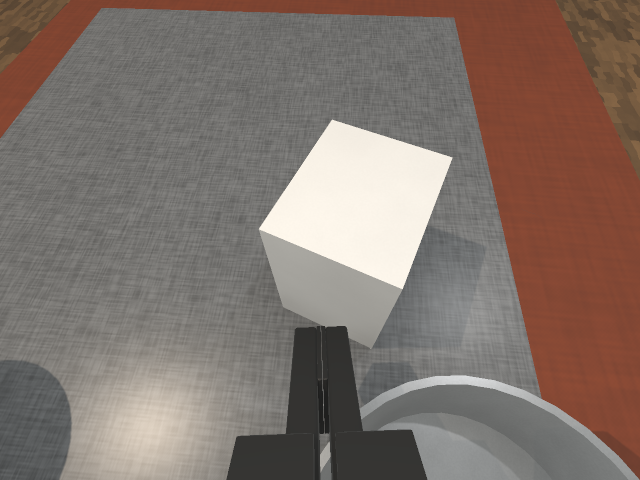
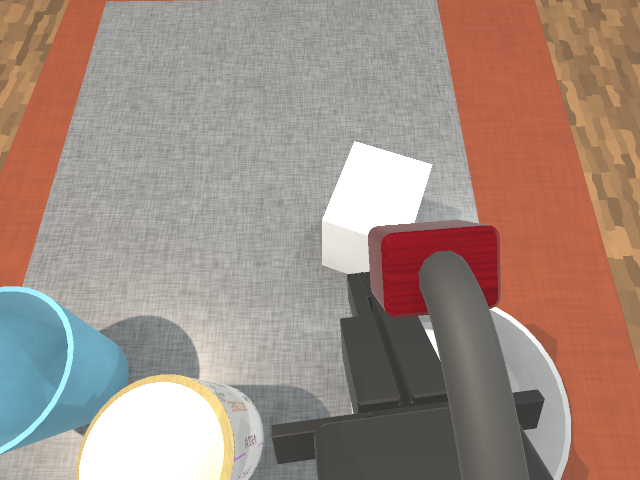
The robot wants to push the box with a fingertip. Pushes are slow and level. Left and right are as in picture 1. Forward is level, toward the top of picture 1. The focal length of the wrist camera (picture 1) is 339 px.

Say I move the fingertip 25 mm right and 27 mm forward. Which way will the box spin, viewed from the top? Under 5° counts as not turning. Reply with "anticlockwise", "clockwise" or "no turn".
anticlockwise

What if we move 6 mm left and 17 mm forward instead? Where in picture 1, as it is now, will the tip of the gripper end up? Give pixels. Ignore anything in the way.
[307, 307]

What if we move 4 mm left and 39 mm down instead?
[313, 368]
